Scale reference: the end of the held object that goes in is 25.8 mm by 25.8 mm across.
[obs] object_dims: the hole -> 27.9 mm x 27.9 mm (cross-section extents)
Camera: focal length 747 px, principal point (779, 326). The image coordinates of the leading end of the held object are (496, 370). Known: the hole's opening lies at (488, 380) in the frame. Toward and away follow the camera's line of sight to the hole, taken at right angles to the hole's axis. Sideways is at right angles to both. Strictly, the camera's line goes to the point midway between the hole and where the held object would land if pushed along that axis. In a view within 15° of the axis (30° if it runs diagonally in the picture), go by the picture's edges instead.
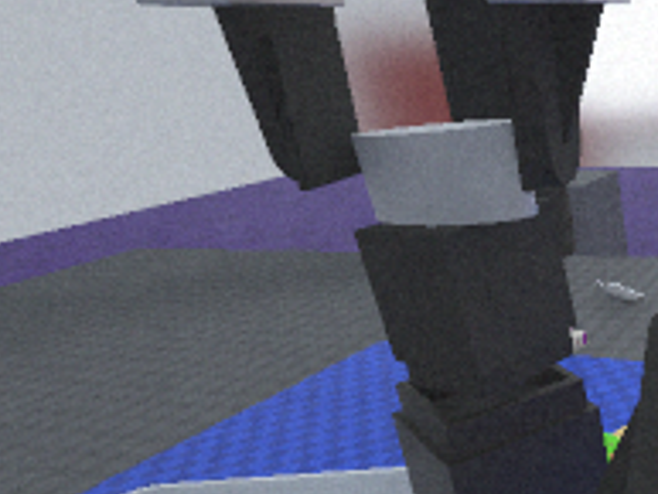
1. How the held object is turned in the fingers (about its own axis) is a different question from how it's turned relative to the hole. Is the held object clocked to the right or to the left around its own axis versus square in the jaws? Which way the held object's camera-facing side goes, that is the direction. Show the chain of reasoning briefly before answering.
Across its leading end, its midline runs from (452, 393) to (535, 350)
Square in the fingers, that would run from (473, 394) to (516, 349)
So it's rolled about 26° to the left
Answer: Left
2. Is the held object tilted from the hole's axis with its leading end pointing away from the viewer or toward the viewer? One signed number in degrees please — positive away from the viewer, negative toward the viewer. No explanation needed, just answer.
-2
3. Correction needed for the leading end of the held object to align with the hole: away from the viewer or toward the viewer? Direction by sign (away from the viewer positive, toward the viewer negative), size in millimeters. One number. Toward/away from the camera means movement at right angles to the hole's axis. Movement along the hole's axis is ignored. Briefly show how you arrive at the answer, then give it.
Leading end at (496, 370), hole at (488, 380)
Gap along the axis ≈ 3.9 mm
Pushed straight in, it lands at (499, 385)
Its miss has a component of 7.3 px toward the viewer
Scale that way ≈ 1.67 px/mm
Offset = 7.3 / 1.67 = 4.4 mm
Answer: 4.4
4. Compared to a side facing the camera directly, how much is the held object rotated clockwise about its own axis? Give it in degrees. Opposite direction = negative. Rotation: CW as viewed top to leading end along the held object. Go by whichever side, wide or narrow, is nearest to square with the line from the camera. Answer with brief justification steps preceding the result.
Across its leading end, its midline runs from (452, 393) to (535, 350)
Square to the camera, that would run from (440, 385) to (549, 356)
So it's rolled about 36° anticlockwise
Answer: -36
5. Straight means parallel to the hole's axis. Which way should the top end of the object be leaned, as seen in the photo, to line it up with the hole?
Right
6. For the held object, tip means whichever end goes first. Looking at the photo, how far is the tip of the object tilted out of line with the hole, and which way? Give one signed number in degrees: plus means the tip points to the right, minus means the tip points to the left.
3°
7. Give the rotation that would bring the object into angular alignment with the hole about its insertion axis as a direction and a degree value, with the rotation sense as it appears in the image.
clockwise 17 deg
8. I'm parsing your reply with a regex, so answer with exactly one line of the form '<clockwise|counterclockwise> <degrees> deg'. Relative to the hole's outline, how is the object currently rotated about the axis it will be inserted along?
counterclockwise 17 deg
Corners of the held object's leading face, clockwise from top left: (417, 386), (501, 345), (571, 355), (489, 401)
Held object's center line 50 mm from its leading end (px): (437, 154)
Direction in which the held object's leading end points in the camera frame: [0.11, 0.93, 0.36]
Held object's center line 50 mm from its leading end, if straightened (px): (451, 153)
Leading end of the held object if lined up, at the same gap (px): (485, 365)
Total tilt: 4°
